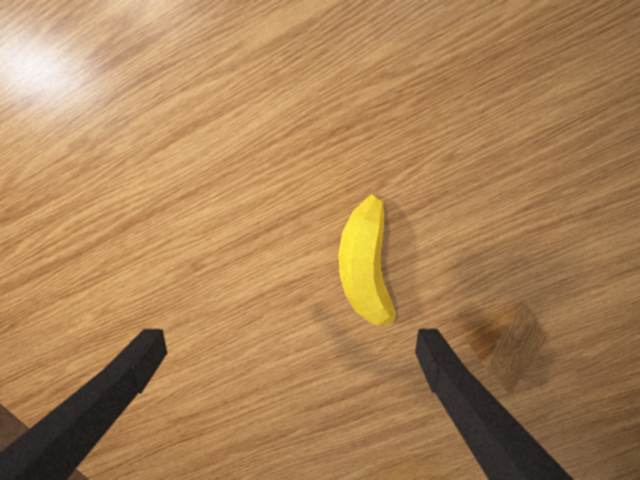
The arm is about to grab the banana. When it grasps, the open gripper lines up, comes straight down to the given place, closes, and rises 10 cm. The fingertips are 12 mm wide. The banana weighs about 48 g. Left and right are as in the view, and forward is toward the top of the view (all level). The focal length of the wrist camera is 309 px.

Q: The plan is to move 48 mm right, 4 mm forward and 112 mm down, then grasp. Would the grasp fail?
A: No.

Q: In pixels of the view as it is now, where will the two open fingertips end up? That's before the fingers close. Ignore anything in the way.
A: [299, 237] and [436, 237]
